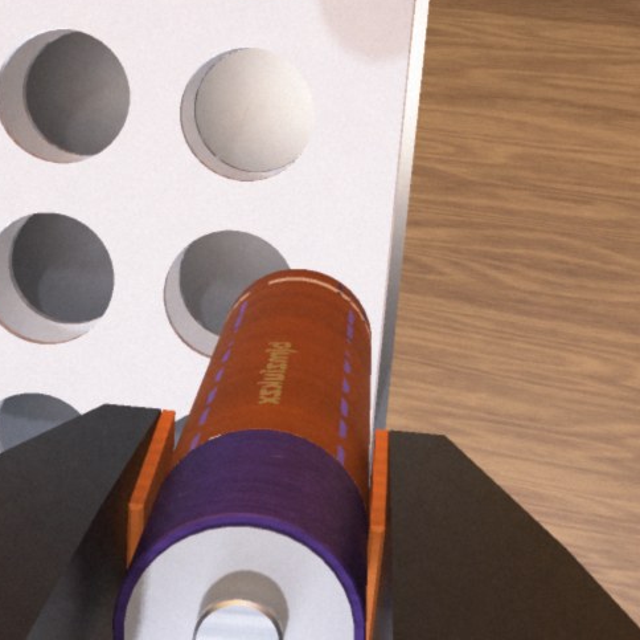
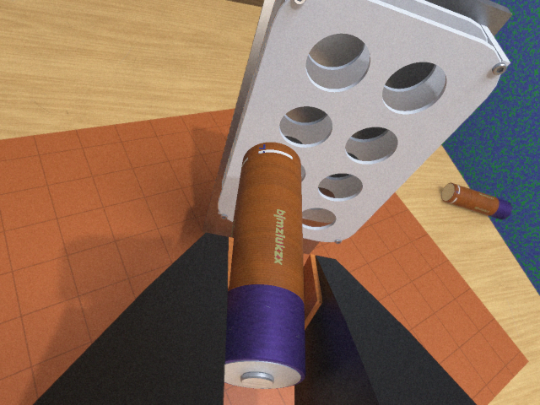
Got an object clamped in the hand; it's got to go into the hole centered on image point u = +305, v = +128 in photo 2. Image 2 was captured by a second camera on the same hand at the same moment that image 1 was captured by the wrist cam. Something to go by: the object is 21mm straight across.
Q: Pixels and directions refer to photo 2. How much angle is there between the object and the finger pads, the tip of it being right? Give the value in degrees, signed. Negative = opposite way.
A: 0.7
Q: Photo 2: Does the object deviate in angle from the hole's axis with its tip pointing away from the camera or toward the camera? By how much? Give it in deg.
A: 5.9° away
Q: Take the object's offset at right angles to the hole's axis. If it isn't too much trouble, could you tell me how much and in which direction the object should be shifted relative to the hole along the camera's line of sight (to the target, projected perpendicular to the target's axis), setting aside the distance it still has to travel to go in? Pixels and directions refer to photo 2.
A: 4 mm away from the camera
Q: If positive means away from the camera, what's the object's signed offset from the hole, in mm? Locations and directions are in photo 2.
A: -4 mm
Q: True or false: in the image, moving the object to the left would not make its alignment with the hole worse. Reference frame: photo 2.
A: False
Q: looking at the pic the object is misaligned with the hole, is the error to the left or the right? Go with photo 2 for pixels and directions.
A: to the left
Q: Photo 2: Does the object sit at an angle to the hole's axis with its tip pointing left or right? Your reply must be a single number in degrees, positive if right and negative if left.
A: -1.1
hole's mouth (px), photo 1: [230, 296]
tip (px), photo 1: [298, 339]
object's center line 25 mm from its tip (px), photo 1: [283, 411]
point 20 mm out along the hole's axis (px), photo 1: [212, 324]
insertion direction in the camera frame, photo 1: [-0.02, -0.06, 1.00]
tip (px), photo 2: [271, 165]
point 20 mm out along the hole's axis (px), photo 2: [305, 164]
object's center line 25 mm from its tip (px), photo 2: [268, 218]
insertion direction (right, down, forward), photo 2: [0.06, -0.80, 0.60]
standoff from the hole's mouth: 0.025 m
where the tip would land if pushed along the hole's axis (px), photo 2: [275, 120]
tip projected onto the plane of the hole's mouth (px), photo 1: [308, 302]
